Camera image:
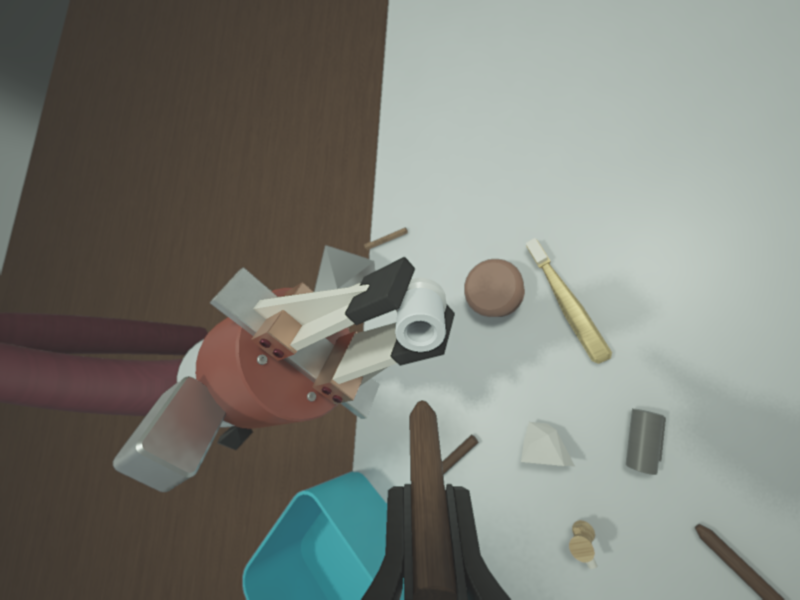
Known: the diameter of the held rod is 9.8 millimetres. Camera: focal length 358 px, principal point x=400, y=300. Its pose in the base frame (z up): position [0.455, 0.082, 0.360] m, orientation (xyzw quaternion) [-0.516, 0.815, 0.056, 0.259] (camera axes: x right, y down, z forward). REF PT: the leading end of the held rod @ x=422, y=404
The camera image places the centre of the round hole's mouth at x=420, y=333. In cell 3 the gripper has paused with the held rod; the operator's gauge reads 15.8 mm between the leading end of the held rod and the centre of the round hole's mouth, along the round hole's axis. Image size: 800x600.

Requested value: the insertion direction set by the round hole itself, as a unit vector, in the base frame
[0.77, 0.00, -0.63]

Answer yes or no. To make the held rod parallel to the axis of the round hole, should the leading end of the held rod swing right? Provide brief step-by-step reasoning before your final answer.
Leading end at x=422, y=404
50 mm back along its center line: x=432, y=554
If it were straight, that would be at x=423, y=565
The difference has a component of 8.4 px right
At about 4.08 px/mm, that's 8.4 / 4.08 = 2.1 mm
Its tail end leans asin(2.1 / 50) = 2° that way, so its leading end points left
Final answer: yes

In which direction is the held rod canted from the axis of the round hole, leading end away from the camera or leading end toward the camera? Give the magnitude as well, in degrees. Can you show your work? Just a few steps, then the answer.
If it were straight, the held rod would be seen about 51° from end-on
It's seen about 44° from end-on
Its tail end leans 51 - 44 = 7° toward the camera, so its leading end points away from the camera
Final answer: away, 7°

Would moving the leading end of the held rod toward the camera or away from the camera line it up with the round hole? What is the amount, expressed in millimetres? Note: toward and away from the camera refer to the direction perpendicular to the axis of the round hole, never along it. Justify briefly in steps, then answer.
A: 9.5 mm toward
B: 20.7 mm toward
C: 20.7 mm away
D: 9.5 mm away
Leading end at x=422, y=404, round hole at x=420, y=333
Gap along the axis ≈ 15.8 mm
Pushed straight in, it lands at x=421, y=373
Its miss has a component of 39.7 px away from the camera
Scale that way ≈ 1.92 px/mm
Offset = 39.7 / 1.92 = 20.7 mm
Final answer: B

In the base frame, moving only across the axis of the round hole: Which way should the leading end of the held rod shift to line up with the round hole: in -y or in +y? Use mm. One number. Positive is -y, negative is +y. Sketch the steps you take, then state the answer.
Move right ≈ -0.5 mm, along [-0.35, -0.83, -0.43]
Move away from the camera ≈ -20.6 mm, along [-0.53, 0.55, -0.65]
y: -0.5 × -0.83 + -20.6 × 0.55 = -10.9 mm
Final answer: 10.9

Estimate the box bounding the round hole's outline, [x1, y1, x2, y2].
[406, 322, 434, 344]

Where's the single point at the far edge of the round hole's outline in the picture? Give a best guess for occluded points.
x=420, y=344
